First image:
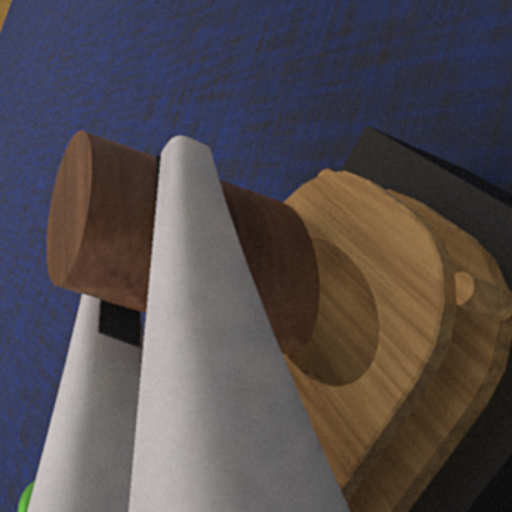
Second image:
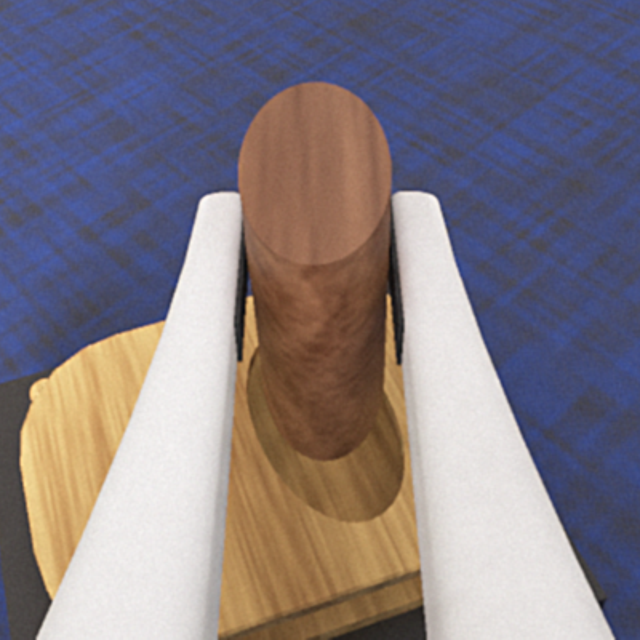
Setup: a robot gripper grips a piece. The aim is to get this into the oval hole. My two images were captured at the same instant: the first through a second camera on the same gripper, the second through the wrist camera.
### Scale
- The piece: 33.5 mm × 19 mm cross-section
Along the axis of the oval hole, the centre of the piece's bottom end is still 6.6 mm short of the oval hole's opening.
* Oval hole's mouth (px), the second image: (322, 414)
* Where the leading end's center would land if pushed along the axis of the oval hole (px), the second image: (322, 387)
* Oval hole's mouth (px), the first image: (315, 305)
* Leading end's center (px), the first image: (280, 273)
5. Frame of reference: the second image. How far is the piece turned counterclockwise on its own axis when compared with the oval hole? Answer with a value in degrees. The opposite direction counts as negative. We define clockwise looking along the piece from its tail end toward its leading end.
-21
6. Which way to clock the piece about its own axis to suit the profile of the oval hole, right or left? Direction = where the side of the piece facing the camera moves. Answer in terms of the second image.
Right
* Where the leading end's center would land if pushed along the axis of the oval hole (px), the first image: (309, 283)
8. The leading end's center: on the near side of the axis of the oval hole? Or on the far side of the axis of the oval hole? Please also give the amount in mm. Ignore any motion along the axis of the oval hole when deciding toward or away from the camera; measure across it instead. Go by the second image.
Far side, 5.0 mm
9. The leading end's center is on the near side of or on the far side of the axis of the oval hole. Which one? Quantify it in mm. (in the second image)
Far side, 5.0 mm
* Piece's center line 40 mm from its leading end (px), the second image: (314, 178)
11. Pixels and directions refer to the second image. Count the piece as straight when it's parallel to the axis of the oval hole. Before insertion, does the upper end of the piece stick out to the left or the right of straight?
left
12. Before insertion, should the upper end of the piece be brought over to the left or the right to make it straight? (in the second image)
right
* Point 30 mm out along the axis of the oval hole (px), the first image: (171, 253)
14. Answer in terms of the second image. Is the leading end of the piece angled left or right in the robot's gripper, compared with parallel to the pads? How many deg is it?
Right, 1°
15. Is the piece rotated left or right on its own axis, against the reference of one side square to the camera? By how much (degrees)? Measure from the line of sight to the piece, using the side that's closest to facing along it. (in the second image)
Left, 1°
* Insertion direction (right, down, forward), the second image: [0.09, 0.74, 0.66]
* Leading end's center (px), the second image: (322, 363)
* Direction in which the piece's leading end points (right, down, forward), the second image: [0.12, 0.74, 0.67]
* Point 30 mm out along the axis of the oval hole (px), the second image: (322, 291)
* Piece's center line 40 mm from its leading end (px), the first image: (81, 207)
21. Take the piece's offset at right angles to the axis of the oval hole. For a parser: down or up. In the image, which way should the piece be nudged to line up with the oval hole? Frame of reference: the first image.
down
